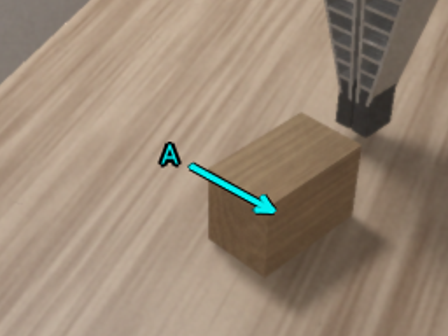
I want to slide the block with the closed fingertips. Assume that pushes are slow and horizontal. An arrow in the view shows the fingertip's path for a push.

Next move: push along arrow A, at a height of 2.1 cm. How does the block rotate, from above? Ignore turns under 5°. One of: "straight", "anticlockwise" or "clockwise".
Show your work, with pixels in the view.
The push goes from (191, 166) to (272, 210).
In the view, it goes mostly right.
The center of mass is at (283, 192). Projected to the push's height, it's at (283, 187).
The push's line passes below the center of mass.
Pushing right, below the center of mass, turns it counterclockwise.
Answer: anticlockwise
